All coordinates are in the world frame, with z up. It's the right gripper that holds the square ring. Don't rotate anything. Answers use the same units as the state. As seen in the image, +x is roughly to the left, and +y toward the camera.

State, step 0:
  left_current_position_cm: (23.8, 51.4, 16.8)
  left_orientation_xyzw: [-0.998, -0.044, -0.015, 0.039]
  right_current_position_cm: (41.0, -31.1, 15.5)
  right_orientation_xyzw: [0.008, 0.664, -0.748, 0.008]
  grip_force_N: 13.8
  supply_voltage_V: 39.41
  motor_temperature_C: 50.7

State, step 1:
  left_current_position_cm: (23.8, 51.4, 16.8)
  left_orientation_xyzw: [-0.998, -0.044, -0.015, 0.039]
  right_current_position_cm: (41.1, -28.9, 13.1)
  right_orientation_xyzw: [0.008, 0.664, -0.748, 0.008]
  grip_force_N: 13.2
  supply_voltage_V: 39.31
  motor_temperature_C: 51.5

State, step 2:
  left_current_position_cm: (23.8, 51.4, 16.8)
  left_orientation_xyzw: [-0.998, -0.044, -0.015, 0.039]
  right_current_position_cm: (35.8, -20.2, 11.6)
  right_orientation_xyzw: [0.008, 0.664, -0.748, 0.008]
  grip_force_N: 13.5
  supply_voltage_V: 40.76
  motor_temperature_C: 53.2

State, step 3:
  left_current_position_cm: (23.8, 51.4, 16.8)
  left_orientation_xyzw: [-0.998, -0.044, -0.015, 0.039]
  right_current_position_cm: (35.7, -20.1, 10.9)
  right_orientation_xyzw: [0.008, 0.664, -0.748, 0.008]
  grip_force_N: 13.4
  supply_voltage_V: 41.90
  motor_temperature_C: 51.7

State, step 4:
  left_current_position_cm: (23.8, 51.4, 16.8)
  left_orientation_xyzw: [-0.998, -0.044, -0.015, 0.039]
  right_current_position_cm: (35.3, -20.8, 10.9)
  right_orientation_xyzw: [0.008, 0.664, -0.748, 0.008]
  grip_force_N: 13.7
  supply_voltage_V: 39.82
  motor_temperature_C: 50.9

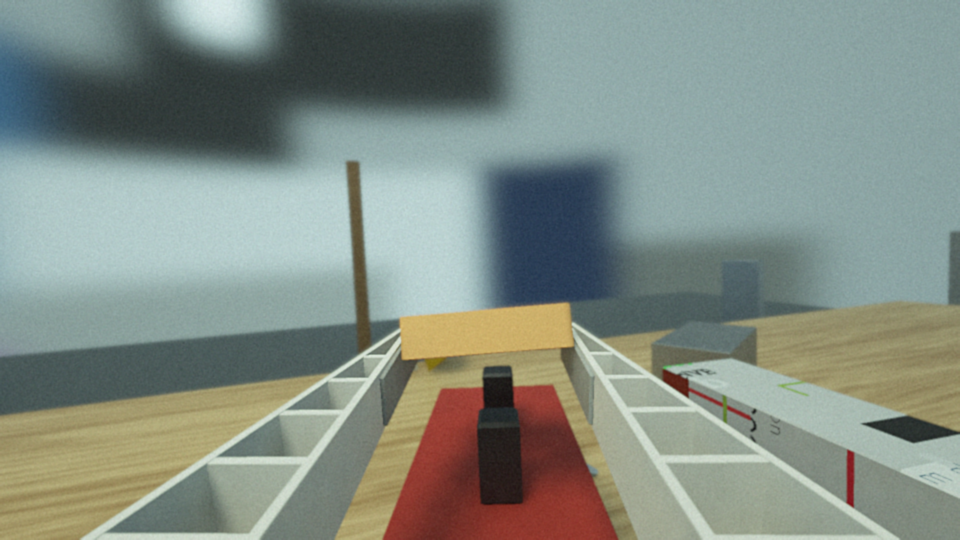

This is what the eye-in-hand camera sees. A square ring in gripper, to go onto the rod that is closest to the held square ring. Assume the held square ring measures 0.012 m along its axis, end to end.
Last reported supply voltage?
39.82 V
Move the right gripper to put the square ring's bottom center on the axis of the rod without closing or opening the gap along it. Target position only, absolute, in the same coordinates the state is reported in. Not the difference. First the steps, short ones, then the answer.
Now at (35.3, -20.8, 10.9)
Move by (-0.2, -0.6, 0.0)
x: 35.3 - 0.2 = 35.1
y: -20.8 - 0.6 = -21.4
z: 10.9 + 0.0 = 10.9
=> (35.1, -21.4, 10.9)
